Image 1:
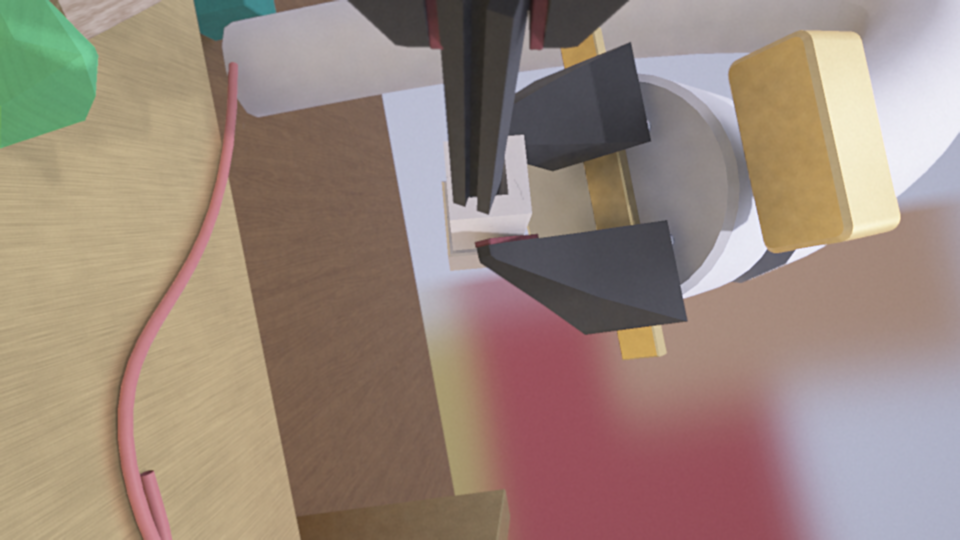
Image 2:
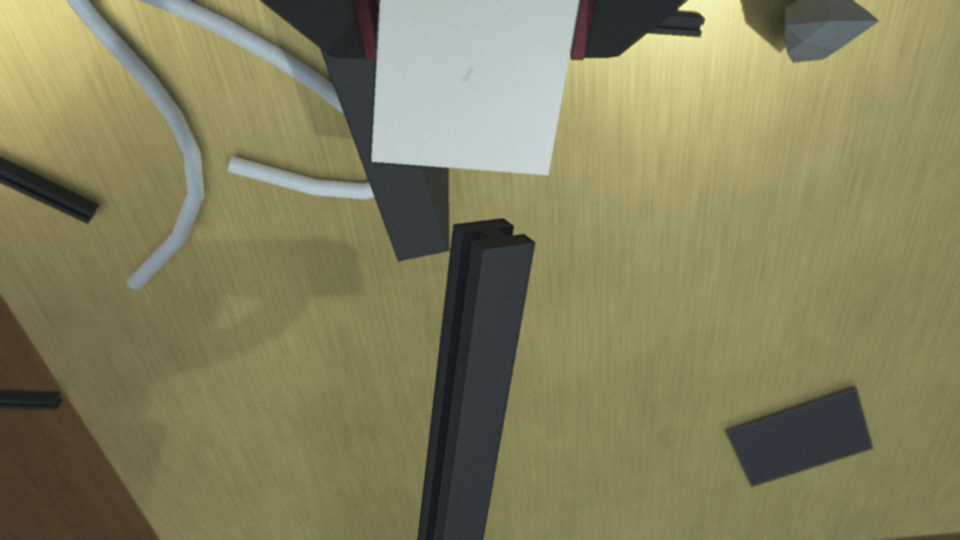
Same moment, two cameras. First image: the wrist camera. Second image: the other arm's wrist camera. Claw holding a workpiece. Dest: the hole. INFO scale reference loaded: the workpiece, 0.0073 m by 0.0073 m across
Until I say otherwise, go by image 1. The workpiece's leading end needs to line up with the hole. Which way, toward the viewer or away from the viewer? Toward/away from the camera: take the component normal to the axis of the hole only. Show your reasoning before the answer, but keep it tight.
Image 1: leading end at (476, 191), hole at (487, 177)
Image 2: leading end at (493, 233), hole at (454, 140)
Let g be the gap along the axis, d the offset away from image 1's camera, and s the offset to the right in image 1
s ≈ -1.8 mm
In image 1 it looks -3.0 mm out along the axis: 0.29 g + 0.96 d + 0.02 s = -3.0
In image 2 it looks 10.3 mm out along the axis: 0.95 g + 0.08 d + 0.29 s = 10.3
Solving: g = 12.0 mm, d = -6.7 mm
Answer: away

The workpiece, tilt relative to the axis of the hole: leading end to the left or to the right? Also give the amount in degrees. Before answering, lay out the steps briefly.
Leading end at (476, 191)
50 mm back along its center line: (482, 82)
If it were straight, that would be at (482, 82)
The difference has a component of 0.0 px to the right
At about 8.14 px/mm, that's 0.0 / 8.14 = 0.0 mm
Its tail end leans asin(0.0 / 50) = 0° that way
Answer: 0°

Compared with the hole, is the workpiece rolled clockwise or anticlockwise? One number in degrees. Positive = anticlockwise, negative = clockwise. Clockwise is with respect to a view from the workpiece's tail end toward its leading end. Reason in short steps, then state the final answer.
Across its leading end, its midline runs from (459, 185) to (494, 197)
Matched to the hole, that would run from (458, 193) to (495, 190)
So it's rolled about 24° clockwise
Answer: -24
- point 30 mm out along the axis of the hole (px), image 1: (492, 125)
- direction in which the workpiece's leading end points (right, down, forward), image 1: [-0.02, 0.16, 0.99]
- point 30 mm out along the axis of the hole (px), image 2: (430, 368)
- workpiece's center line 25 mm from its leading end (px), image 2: (470, 398)
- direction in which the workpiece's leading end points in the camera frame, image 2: [0.12, -0.88, -0.46]
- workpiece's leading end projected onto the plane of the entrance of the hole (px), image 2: (507, 137)
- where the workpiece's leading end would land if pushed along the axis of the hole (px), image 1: (476, 207)

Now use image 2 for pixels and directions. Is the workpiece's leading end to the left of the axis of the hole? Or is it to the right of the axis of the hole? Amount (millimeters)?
5.7 mm right

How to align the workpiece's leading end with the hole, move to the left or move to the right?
left
